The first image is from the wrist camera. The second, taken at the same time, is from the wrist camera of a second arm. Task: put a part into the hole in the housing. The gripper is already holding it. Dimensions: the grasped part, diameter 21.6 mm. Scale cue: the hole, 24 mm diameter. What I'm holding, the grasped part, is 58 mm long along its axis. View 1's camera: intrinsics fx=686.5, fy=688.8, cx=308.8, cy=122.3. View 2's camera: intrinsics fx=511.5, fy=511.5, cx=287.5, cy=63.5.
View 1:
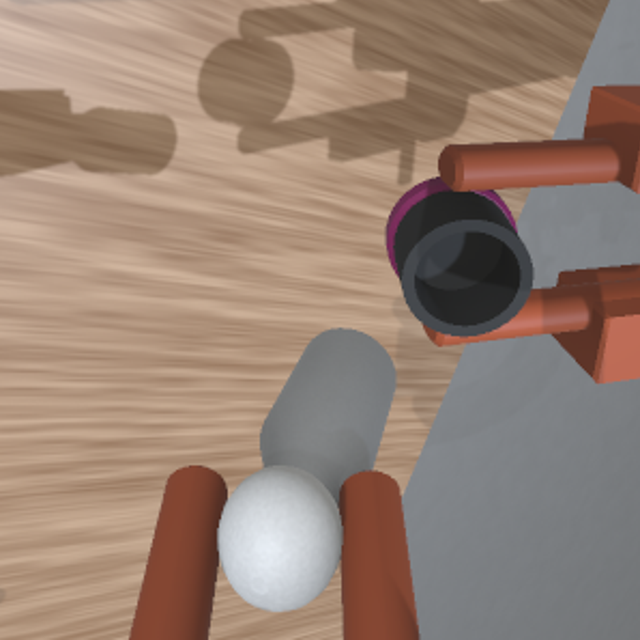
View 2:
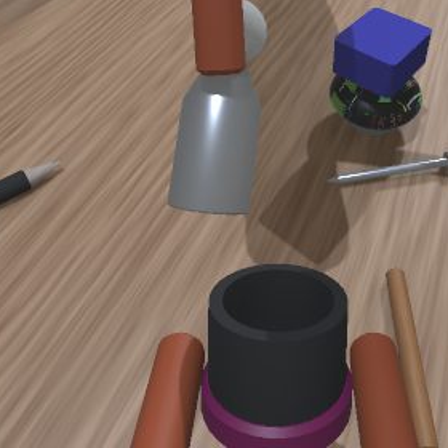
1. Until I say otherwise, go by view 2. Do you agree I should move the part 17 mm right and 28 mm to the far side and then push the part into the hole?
Not yet. That move goes the wrong way. Tilt the part's rear end 7° left and 15° to the near side, pivoting on its leading end. Move the part 17 mm right and 28 mm to the near side. Then push it straight in.
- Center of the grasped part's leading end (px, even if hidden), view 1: x=348, y=372
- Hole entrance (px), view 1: x=467, y=279
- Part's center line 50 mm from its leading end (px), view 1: x=276, y=543
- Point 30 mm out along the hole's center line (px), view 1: x=501, y=362
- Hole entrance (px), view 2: x=278, y=297
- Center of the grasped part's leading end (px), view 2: x=208, y=208
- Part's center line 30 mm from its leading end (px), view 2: x=223, y=96
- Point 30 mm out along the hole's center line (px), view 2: x=281, y=161
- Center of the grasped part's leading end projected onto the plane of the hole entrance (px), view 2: x=208, y=241
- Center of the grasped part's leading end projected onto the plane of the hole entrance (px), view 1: x=346, y=347

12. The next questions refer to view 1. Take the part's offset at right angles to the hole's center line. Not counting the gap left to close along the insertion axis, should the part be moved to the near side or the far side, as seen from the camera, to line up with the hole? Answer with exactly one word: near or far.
near

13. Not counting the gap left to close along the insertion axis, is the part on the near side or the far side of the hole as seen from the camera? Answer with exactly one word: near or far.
far

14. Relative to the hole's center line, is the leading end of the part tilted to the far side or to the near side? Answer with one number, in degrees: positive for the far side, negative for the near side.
10

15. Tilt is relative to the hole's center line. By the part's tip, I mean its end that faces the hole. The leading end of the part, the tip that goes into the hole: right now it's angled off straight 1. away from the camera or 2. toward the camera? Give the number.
1
